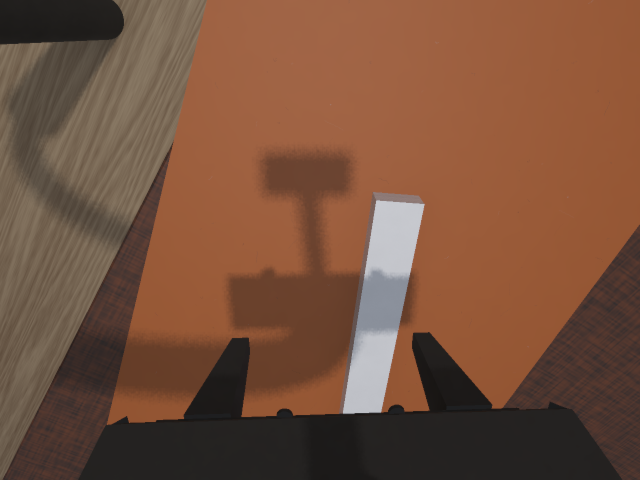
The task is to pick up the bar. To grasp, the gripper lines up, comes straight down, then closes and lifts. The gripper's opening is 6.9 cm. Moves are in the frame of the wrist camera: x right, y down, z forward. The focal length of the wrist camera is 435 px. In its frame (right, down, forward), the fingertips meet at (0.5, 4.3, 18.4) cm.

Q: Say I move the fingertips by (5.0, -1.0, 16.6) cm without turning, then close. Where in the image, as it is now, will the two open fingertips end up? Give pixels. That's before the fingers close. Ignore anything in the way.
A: (345, 282) and (430, 279)

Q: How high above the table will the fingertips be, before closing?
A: 1.1 cm

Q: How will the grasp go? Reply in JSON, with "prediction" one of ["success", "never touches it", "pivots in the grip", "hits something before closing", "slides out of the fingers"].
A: {"prediction": "success"}
